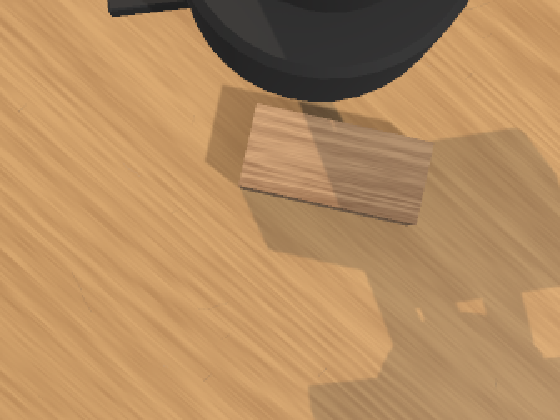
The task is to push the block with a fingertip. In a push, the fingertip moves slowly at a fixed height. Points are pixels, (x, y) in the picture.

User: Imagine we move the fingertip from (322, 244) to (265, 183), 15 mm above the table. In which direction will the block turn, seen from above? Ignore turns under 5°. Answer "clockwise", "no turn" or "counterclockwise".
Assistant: clockwise
